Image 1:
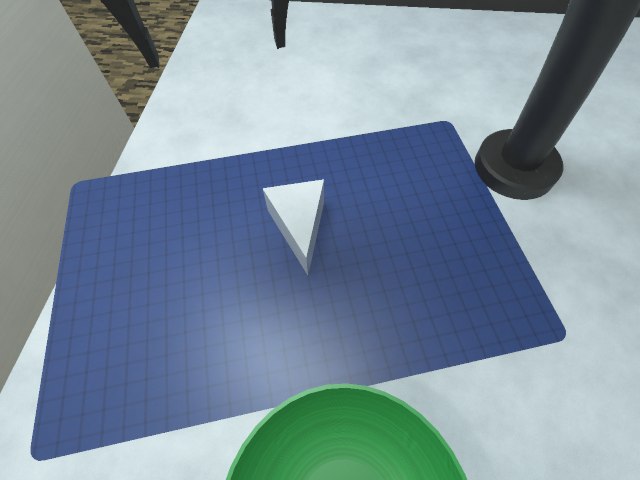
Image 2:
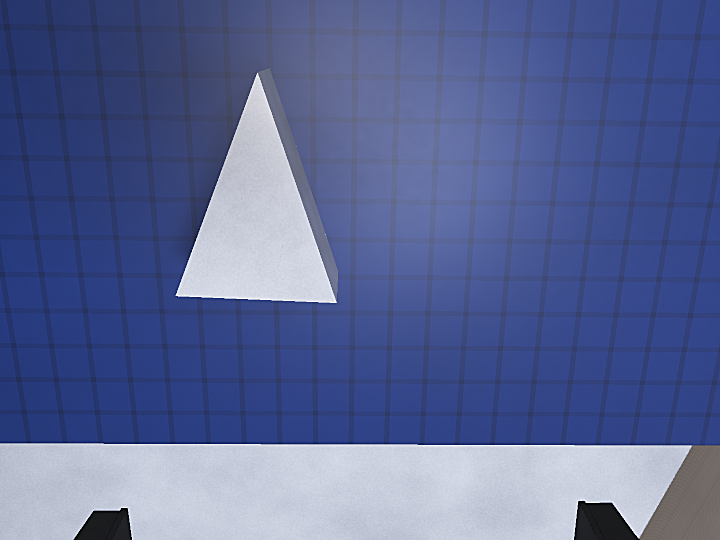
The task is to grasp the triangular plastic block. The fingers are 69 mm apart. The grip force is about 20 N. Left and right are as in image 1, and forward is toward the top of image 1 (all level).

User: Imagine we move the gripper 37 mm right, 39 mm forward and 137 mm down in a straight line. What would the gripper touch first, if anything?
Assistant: Nothing
